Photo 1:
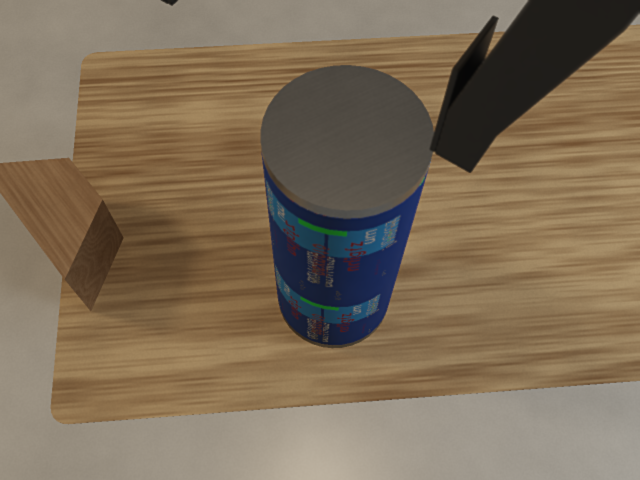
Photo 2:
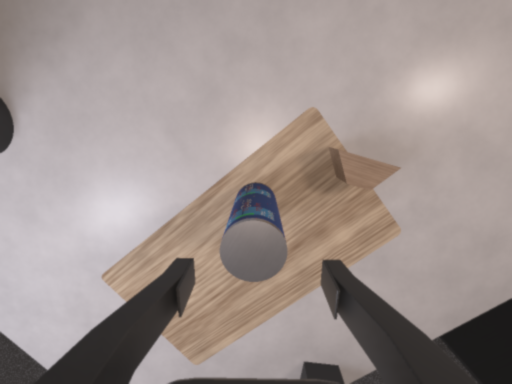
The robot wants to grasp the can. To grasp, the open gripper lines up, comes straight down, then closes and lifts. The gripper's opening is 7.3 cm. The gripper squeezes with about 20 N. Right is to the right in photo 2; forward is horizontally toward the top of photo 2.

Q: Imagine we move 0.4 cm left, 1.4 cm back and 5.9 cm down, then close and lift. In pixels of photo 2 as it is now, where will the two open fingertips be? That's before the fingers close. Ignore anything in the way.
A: (209, 245) and (297, 245)

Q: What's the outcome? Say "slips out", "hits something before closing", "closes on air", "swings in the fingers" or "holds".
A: holds
